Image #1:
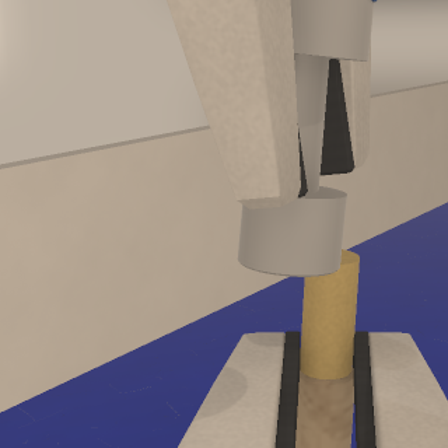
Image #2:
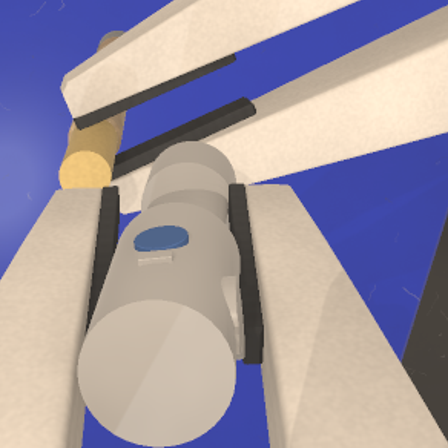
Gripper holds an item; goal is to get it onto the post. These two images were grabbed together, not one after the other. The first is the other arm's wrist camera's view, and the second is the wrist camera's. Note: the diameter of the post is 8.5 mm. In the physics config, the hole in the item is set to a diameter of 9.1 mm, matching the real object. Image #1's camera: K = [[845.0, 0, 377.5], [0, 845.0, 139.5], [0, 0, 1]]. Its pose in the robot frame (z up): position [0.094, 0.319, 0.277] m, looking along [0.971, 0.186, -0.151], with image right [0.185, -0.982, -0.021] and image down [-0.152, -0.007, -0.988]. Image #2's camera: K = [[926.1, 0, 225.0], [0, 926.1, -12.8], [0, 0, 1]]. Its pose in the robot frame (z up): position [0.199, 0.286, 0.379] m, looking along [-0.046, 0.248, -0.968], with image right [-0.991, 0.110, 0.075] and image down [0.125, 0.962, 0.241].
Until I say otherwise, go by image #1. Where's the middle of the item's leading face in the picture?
(288, 264)
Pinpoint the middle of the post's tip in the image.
(332, 256)
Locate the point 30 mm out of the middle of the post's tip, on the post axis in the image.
(344, 65)
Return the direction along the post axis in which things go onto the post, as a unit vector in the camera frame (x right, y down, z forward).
[-0.07, 0.98, 0.16]
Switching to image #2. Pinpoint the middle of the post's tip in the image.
(85, 175)
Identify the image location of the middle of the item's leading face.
(192, 182)
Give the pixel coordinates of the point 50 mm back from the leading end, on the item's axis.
(160, 351)
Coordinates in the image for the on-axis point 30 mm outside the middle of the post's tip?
(64, 257)
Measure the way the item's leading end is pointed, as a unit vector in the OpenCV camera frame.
[0.03, -0.15, 0.99]
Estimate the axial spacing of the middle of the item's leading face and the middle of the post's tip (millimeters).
3.5 mm
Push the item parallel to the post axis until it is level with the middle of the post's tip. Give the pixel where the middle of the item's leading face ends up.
(192, 174)
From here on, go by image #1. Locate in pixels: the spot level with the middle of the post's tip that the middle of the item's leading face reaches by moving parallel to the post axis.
(287, 289)
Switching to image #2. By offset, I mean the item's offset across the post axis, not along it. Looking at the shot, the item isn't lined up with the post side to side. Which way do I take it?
Left
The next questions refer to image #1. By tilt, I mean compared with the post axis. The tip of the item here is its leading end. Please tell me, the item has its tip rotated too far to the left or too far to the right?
Too far to the left.
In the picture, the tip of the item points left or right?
left
